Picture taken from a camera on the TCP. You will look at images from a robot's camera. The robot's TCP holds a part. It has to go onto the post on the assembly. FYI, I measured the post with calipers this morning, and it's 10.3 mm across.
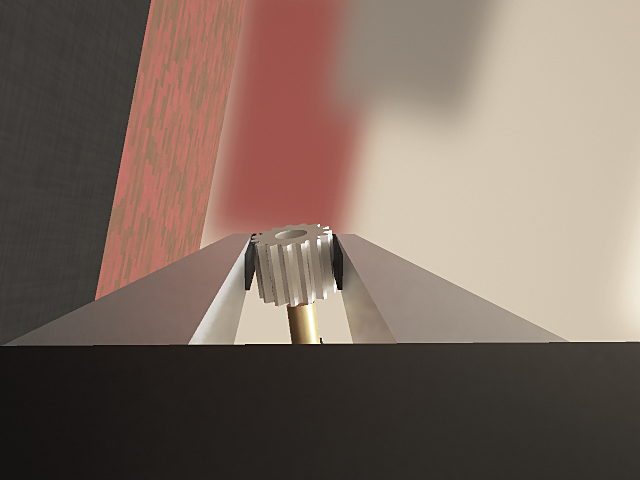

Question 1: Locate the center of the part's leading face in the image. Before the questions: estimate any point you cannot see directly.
(298,290)
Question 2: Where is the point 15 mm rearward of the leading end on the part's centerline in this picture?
(293,250)
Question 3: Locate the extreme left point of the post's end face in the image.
(286,305)
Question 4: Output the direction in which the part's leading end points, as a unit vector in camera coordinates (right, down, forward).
[0.12, 0.96, 0.27]
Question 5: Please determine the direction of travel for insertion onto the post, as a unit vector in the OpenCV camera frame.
[0.13, 0.99, 0.07]
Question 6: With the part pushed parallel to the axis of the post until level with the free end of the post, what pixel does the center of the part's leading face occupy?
(300,303)
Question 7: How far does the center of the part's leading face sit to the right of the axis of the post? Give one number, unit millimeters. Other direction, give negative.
0.0
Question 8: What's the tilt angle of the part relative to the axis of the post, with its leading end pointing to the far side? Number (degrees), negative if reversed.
12
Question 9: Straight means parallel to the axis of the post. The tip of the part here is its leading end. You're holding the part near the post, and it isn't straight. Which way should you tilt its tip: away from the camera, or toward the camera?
toward
